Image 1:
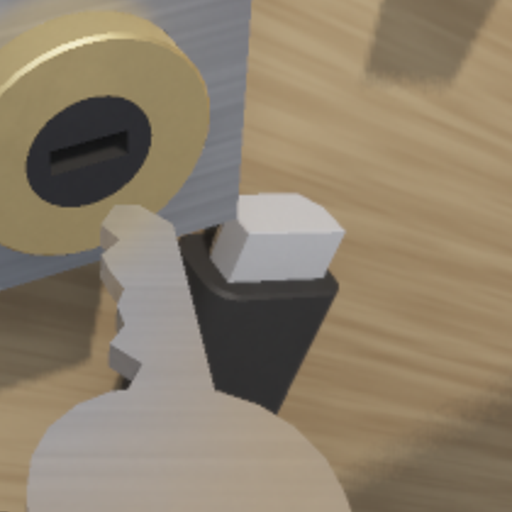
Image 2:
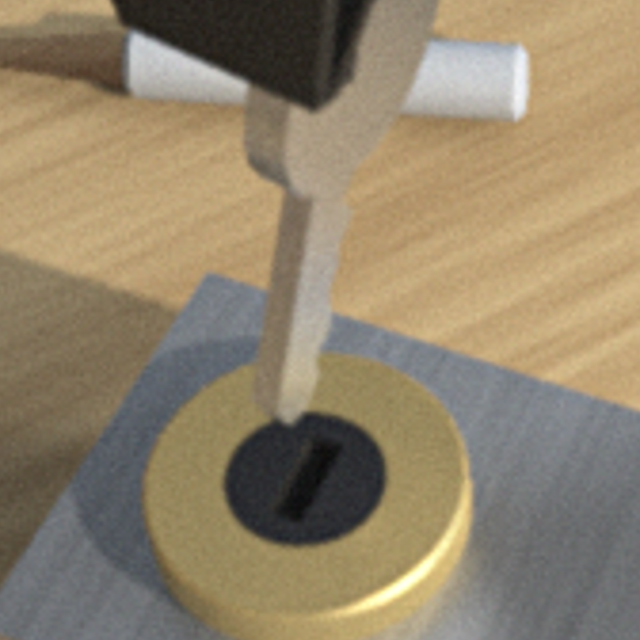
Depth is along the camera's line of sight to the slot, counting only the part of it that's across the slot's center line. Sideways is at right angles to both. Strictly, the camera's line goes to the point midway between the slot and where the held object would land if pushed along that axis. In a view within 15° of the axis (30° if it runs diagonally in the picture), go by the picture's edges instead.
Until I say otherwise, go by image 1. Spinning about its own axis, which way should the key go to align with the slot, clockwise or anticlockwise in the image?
It should go anticlockwise.
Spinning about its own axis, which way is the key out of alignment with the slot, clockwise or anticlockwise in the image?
It's out clockwise.
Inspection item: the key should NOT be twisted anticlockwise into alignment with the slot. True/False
False
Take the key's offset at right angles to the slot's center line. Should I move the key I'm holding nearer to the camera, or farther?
I should move it nearer.
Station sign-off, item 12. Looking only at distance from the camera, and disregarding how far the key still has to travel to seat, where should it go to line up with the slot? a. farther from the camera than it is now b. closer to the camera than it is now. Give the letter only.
b
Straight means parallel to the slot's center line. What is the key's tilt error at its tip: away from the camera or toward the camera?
The tip is off by 13° away from the camera.
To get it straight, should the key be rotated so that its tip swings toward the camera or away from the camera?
Toward the camera
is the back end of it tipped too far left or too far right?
left
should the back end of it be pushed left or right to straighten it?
right
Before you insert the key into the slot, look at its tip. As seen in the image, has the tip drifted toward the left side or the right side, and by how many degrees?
The right side, 14 degrees
